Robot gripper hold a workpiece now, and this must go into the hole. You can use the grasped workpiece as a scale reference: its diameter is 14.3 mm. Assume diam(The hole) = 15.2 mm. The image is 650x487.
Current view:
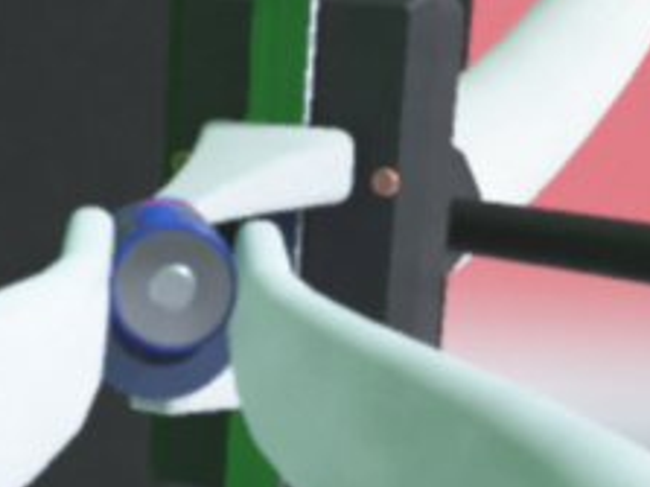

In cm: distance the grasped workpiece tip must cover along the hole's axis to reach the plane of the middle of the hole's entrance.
Can't tell exactly from nearly end-on: about 0 to 1 cm. A look from the side would settle it.
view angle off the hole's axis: 8 degrees
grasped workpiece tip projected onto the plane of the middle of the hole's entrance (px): [164, 244]
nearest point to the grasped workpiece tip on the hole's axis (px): [160, 319]

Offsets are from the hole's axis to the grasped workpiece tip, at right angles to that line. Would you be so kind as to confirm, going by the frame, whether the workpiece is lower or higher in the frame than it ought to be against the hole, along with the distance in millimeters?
Higher, 11 mm

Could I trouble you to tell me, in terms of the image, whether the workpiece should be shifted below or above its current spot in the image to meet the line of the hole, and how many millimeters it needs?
Below, 11 mm
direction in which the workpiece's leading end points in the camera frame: [-0.04, -0.11, 0.99]
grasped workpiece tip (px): [164, 245]
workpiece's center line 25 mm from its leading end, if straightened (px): [168, 263]
